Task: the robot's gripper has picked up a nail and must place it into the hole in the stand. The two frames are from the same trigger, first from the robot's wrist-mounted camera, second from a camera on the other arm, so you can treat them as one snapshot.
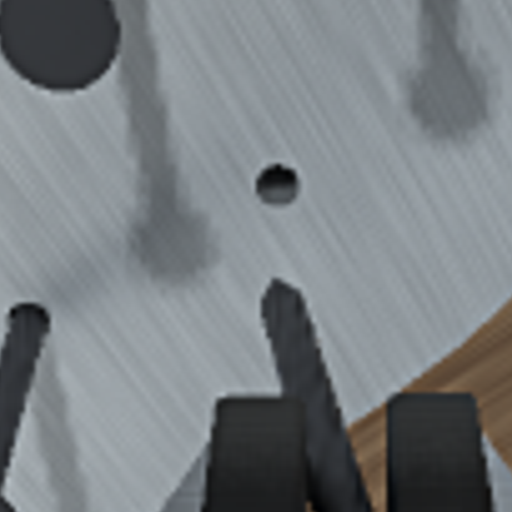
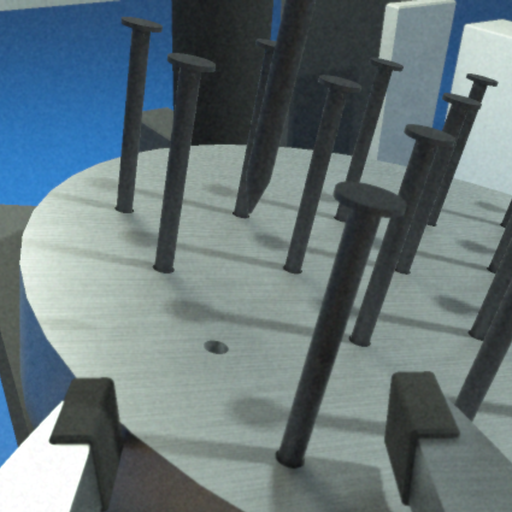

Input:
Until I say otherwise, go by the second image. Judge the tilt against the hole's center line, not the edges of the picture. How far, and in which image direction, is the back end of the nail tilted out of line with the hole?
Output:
1.7° to the right
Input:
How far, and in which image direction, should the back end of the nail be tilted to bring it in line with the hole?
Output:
1.7° to the left
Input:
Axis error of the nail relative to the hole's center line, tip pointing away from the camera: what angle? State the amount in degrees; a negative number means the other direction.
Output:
6.3
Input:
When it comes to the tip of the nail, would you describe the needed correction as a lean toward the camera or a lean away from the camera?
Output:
Toward
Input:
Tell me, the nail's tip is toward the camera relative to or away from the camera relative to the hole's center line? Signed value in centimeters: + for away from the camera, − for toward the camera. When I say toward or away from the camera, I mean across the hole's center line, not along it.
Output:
0.0
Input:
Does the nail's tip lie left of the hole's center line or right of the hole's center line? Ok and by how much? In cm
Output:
Right, 0.1 cm
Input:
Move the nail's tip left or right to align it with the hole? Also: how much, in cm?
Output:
Left, 0.1 cm
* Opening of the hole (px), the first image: (277, 186)
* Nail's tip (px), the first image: (275, 279)
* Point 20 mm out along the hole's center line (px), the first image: (279, 259)
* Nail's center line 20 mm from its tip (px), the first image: (301, 370)
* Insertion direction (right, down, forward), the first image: [-0.04, -0.56, 0.83]
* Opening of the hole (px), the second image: (216, 347)
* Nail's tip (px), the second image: (249, 212)
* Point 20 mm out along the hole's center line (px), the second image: (235, 252)
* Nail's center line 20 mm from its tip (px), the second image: (278, 93)
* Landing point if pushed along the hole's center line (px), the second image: (222, 347)
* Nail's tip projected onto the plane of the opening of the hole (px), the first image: (273, 176)
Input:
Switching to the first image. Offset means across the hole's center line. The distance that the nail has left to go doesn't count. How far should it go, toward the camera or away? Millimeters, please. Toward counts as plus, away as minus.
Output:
-1 mm
